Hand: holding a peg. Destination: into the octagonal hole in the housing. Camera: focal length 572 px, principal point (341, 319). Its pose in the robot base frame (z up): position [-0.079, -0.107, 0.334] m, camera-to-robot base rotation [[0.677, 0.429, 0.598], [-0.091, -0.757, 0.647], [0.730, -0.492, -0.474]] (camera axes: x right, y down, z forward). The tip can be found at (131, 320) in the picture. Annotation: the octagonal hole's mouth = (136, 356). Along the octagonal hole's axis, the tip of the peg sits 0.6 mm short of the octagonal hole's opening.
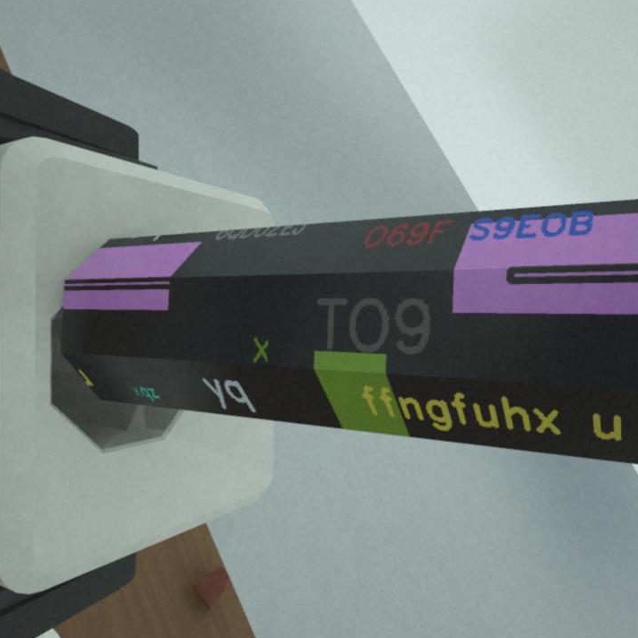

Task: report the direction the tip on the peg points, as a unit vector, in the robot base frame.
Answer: [-0.32, 0.40, -0.86]
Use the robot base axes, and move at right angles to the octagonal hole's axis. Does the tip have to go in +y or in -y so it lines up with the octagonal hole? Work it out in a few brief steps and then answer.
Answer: Move down in the image ≈ 4.3 mm, along [0.38, -0.78, -0.50]
Move away from the camera ≈ 1.4 mm, along [0.89, 0.46, -0.06]
y: 4.3 × -0.78 + 1.4 × 0.46 = -2.7 mm
Answer: -y
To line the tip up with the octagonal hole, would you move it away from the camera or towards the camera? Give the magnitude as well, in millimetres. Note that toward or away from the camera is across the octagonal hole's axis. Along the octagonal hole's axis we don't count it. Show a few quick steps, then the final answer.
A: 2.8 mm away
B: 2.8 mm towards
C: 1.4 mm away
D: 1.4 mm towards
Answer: Tip at (131, 320), octagonal hole at (136, 356)
Gap along the axis ≈ 0.6 mm
Pushed straight in, it lands at (128, 320)
Its miss has a component of 9.8 px towards the camera
Scale that way ≈ 6.78 px/mm
Offset = 9.8 / 6.78 = 1.4 mm
Answer: C
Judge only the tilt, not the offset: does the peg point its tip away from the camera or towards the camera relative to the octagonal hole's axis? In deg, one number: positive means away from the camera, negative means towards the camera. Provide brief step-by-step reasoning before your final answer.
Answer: Tip at (131, 320)
50 mm back along its center line: (576, 330)
If it were straight, that would be at (571, 326)
The difference has a component of 5.6 px away from the camera
At about 2.25 px/mm, that's 5.6 / 2.25 = 2.5 mm
Its back end leans asin(2.5 / 50) = 3° that way, so its tip points towards the camera
Answer: -3
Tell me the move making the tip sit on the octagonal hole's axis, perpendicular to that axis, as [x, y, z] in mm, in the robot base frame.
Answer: [2.9, -2.7, -2.2]
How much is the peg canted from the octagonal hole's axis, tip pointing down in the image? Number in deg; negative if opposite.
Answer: 0
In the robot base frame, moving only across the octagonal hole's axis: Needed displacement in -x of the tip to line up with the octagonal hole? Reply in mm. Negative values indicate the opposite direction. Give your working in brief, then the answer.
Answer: Move down in the image ≈ 4.3 mm, along [0.38, -0.78, -0.50]
Move away from the camera ≈ 1.4 mm, along [0.89, 0.46, -0.06]
x: 4.3 × 0.38 + 1.4 × 0.89 = 2.9 mm
Answer: -2.9
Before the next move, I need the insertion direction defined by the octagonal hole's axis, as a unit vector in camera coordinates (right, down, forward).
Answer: [-0.86, -0.01, 0.52]
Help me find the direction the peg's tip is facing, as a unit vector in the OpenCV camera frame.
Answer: [-0.88, -0.01, 0.47]
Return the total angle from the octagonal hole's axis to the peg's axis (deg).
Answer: 3
